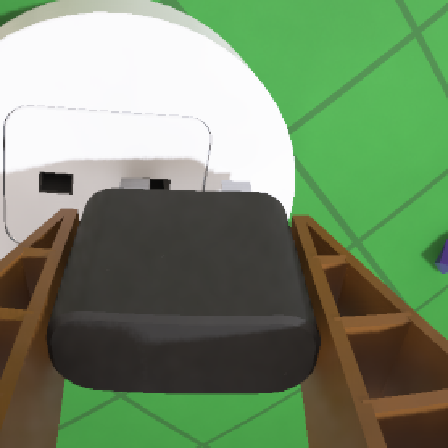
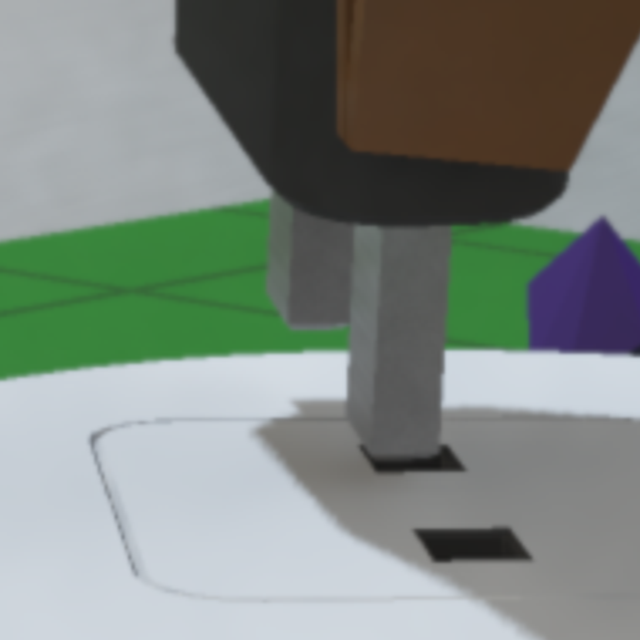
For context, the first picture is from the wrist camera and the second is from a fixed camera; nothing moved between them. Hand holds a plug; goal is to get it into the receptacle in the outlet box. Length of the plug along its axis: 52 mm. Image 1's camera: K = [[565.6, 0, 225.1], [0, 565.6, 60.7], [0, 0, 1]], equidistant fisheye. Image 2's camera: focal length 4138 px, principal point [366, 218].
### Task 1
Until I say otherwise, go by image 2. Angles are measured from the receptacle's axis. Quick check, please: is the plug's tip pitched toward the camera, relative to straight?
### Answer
No
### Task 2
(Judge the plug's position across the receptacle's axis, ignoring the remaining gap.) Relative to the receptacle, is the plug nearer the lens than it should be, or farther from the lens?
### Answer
Farther
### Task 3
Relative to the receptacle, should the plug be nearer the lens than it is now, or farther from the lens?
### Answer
Nearer
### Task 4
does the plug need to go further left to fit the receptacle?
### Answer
no
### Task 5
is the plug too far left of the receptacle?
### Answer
yes
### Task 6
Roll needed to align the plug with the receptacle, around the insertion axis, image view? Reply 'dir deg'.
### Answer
cw 6
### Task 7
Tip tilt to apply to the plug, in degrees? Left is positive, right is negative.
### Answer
-2°
